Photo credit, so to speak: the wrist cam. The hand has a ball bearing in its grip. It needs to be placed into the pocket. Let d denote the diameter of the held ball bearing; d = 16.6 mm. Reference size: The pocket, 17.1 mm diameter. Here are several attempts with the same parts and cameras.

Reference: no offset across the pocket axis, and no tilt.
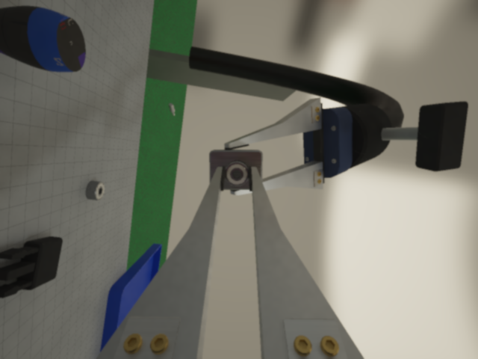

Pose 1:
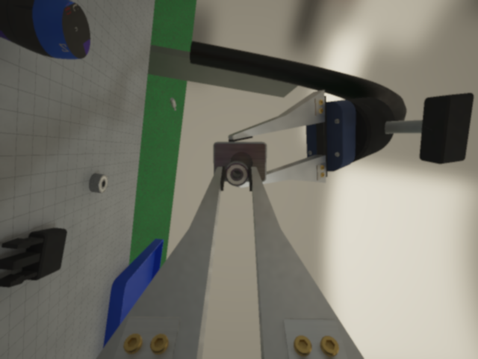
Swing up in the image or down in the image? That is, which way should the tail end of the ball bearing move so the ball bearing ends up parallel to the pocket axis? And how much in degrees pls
Up, 2°
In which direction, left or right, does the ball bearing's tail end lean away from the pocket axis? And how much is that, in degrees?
0°
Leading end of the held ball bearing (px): (237, 172)
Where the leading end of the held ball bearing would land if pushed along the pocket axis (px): (237, 170)
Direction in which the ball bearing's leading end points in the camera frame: [0.01, -0.22, 0.98]

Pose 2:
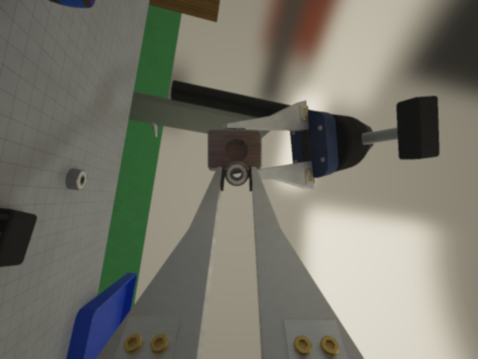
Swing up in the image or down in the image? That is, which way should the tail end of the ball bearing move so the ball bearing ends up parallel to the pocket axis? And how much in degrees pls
Up, 10°
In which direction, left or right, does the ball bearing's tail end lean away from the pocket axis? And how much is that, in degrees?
Left, 6°
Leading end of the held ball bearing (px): (237, 172)
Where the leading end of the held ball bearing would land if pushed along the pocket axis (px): (236, 173)
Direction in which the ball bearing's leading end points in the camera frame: [0.01, -0.17, 0.99]

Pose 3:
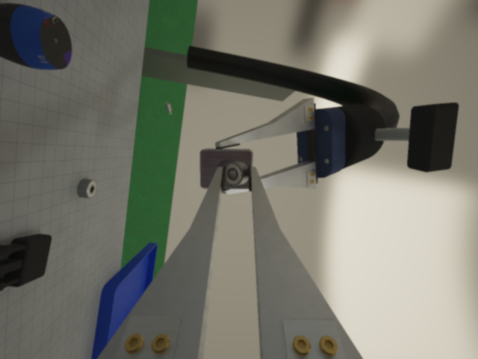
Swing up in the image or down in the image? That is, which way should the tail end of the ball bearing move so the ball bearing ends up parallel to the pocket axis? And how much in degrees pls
0°
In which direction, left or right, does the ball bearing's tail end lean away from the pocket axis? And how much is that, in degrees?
Left, 33°
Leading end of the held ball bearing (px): (239, 172)
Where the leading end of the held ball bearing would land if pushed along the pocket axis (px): (239, 171)
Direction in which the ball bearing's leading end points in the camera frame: [0.55, -0.15, 0.82]

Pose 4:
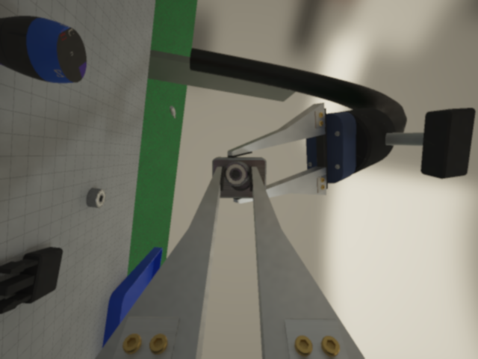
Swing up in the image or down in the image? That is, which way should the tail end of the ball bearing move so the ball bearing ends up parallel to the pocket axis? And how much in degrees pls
0°
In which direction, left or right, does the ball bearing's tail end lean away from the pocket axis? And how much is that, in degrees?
Left, 13°
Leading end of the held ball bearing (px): (238, 172)
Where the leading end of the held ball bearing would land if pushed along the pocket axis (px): (238, 172)
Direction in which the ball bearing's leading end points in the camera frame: [0.23, -0.15, 0.96]

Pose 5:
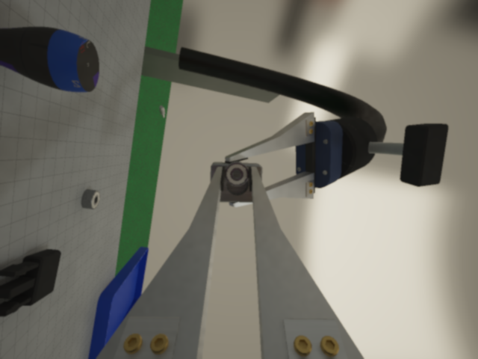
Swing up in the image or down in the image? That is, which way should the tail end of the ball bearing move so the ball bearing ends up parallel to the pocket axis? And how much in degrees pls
0°
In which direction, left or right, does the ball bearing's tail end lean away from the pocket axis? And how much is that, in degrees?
Left, 4°
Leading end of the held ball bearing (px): (237, 172)
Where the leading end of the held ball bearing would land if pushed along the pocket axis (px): (236, 170)
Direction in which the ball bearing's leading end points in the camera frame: [0.01, -0.17, 0.99]

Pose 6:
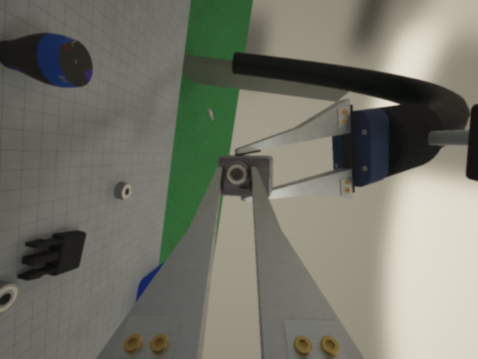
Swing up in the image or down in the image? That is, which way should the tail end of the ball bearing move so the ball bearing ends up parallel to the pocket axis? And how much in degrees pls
Up, 1°
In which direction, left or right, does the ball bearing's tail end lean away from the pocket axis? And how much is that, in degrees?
Right, 11°
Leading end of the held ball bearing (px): (237, 172)
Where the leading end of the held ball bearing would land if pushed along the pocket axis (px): (238, 171)
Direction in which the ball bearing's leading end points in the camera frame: [0.02, -0.17, 0.99]

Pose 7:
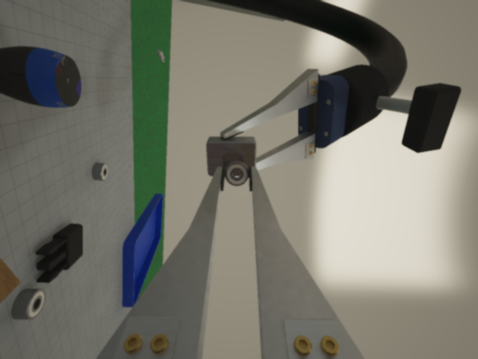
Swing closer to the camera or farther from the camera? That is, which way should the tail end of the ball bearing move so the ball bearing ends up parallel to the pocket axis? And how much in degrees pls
Farther, 16°
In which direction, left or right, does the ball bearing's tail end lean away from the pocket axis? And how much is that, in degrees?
Left, 1°
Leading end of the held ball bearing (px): (237, 172)
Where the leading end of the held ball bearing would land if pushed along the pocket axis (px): (236, 160)
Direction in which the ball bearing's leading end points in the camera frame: [0.01, -0.17, 0.99]
